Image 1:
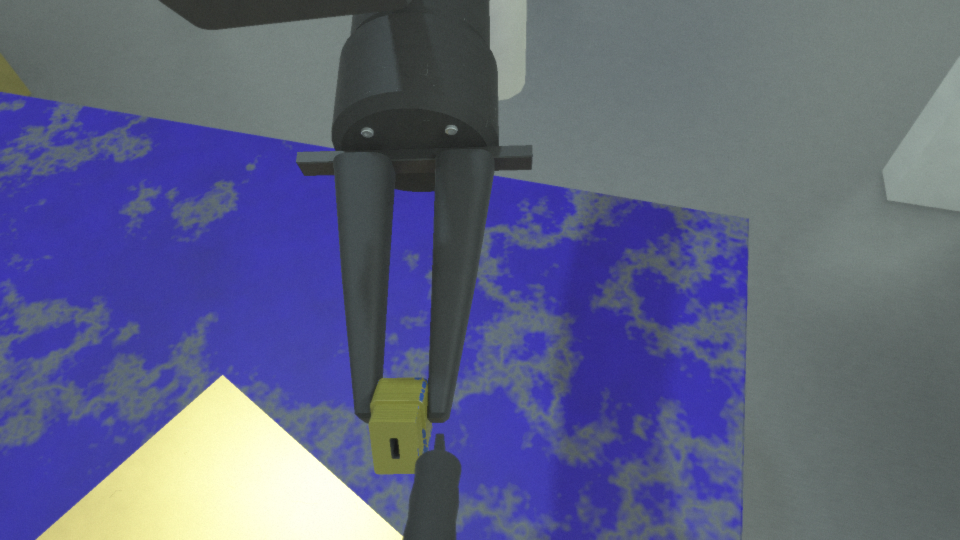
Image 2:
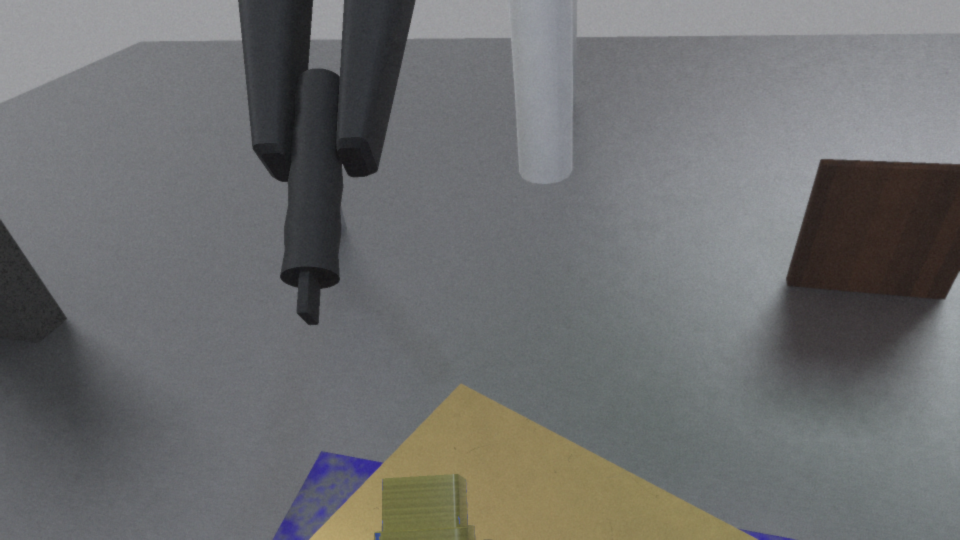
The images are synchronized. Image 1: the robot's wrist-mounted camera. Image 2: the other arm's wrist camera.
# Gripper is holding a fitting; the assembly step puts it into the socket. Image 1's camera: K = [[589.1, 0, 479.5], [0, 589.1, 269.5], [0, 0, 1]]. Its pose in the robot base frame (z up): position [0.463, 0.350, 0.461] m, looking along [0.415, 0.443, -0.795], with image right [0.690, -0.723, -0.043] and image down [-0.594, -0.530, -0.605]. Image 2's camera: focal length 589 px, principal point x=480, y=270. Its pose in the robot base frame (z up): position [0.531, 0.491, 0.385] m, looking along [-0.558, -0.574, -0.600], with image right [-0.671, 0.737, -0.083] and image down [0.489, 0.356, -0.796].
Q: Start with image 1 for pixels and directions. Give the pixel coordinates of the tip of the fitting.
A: x=441, y=444
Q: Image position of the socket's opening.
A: x=394, y=448
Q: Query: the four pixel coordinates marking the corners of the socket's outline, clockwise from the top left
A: x=389, y=438, x=398, y=437, x=400, y=459, x=391, y=459
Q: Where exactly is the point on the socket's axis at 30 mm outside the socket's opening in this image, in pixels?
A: x=377, y=518
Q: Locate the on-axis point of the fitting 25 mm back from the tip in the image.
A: x=432, y=518
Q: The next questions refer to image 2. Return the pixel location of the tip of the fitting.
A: x=307, y=319
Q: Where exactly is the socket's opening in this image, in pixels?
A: x=427, y=479
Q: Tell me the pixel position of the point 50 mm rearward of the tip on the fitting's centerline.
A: x=319, y=116
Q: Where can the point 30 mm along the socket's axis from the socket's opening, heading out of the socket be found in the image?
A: x=424, y=345
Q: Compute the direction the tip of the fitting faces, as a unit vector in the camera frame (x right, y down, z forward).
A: [0.06, 0.91, -0.40]
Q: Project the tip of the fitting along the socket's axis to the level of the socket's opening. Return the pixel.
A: x=297, y=477
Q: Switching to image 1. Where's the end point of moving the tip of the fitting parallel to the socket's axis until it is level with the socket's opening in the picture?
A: x=450, y=382
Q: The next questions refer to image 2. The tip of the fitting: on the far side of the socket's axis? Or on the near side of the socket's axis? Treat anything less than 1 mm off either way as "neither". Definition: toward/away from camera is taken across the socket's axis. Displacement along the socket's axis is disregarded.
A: Near side
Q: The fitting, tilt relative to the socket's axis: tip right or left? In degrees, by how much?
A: 0 degrees
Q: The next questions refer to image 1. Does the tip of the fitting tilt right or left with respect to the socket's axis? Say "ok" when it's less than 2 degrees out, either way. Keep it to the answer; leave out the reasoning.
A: ok
